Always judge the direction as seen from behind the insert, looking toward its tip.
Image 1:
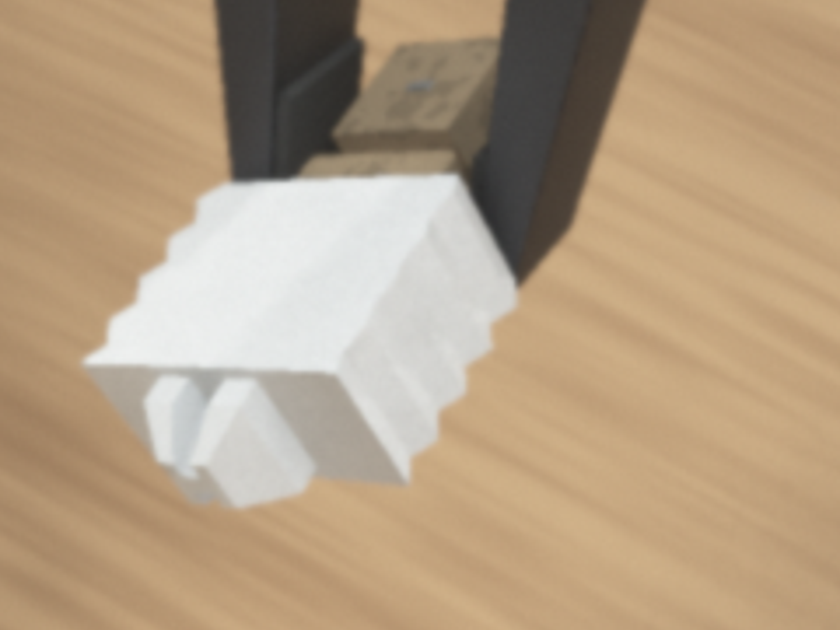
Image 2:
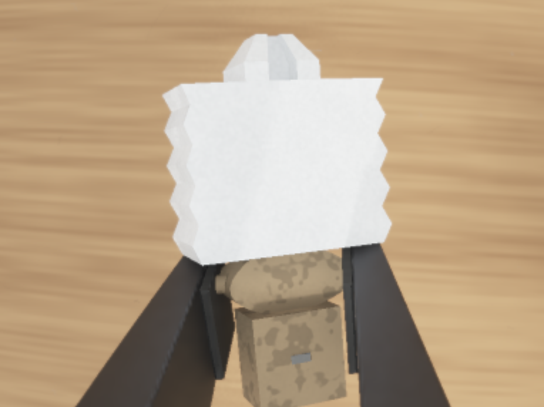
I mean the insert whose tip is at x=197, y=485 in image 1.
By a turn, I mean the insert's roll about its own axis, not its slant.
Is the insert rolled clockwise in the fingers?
yes
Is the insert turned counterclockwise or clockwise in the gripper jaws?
clockwise
